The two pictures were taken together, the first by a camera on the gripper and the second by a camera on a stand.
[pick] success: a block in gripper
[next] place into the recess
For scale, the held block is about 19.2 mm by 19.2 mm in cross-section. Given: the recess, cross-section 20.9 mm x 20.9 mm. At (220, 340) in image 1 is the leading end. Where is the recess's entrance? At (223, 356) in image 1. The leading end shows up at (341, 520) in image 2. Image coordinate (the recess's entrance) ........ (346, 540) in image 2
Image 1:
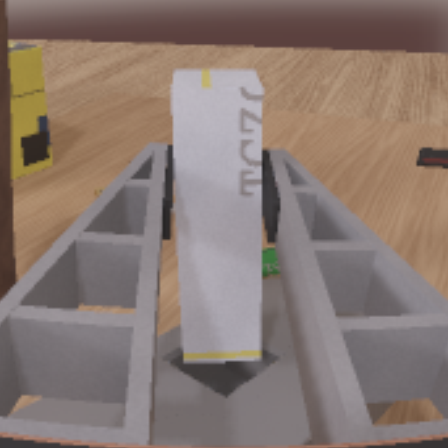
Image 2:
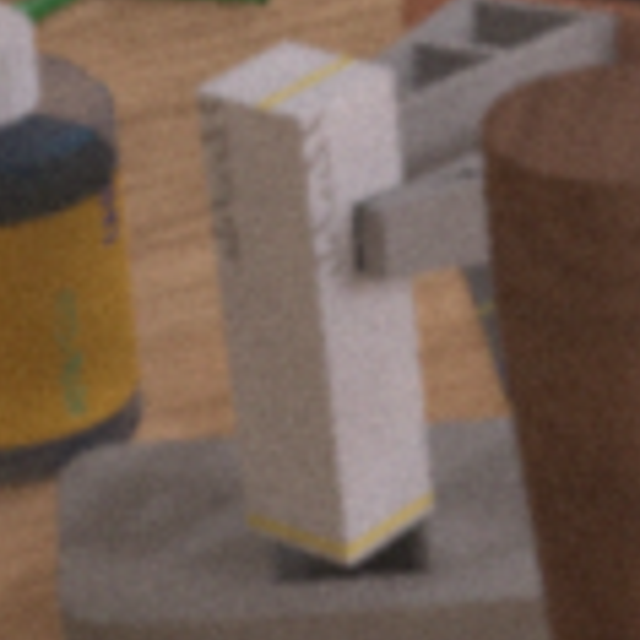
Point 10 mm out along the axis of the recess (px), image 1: (222, 326)
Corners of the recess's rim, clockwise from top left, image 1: (167, 358), (222, 325), (280, 353), (225, 392)
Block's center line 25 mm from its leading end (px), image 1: (218, 257)
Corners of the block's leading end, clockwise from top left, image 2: (248, 530), (333, 476), (432, 509), (349, 565)
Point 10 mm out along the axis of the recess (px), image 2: (342, 480)
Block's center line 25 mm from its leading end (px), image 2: (324, 368)
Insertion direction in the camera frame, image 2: [0.00, 0.83, 0.55]
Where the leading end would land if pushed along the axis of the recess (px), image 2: (342, 545)
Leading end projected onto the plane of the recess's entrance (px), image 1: (221, 353)

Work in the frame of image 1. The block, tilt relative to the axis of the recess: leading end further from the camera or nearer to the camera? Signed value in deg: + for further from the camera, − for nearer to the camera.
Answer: -1

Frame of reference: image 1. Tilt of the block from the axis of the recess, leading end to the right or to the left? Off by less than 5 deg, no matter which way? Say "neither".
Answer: neither
